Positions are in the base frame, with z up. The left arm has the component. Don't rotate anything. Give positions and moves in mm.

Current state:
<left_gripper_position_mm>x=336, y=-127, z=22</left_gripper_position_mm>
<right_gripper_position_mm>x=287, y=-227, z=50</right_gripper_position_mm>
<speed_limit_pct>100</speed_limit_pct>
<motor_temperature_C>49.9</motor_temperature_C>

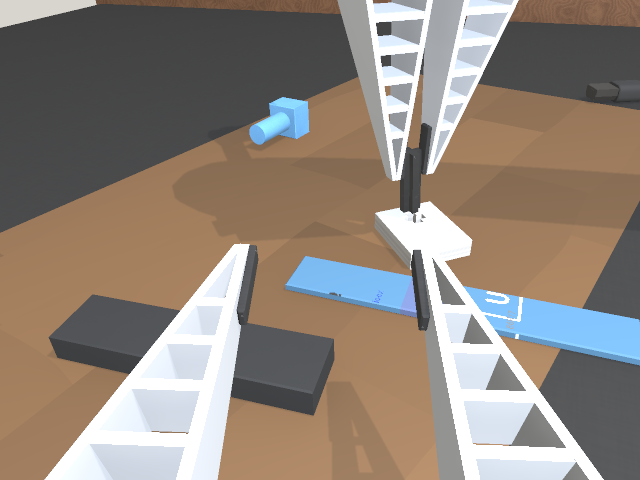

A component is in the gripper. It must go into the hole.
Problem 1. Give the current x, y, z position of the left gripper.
x=336, y=-127, z=22

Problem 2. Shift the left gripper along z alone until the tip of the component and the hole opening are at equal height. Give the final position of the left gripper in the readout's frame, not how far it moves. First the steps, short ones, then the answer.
Now at x=336, y=-127, z=22
Move by x=0, y=0, z=-4
x: 336 + 0 = 336
y: -127 + 0 = -127
z: 22 - 4 = 18
Final answer: x=336, y=-127, z=18
